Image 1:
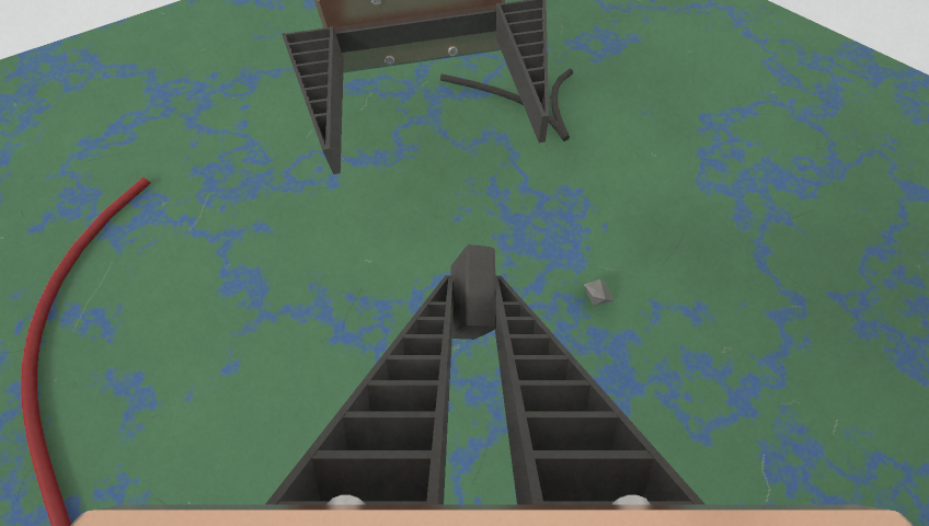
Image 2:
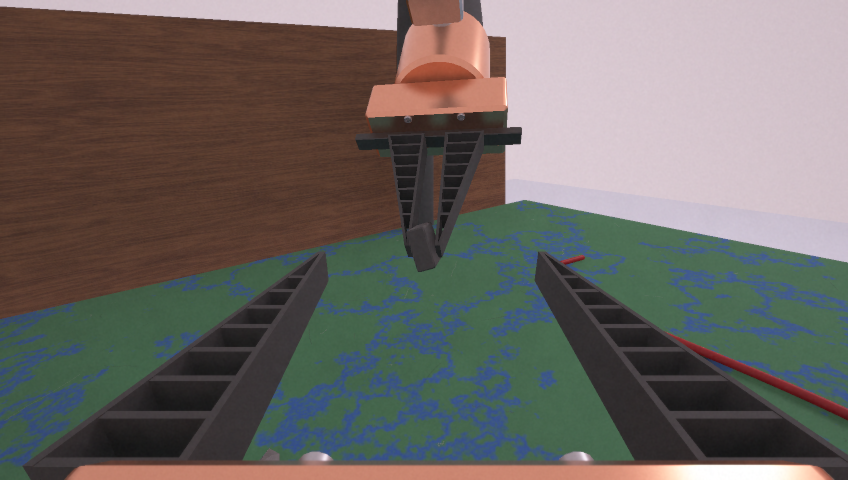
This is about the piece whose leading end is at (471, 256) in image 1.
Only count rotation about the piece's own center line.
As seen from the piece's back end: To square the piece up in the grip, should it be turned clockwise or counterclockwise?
counterclockwise

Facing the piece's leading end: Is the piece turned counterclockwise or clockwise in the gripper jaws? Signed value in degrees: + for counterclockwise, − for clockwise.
16

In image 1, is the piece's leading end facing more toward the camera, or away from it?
away
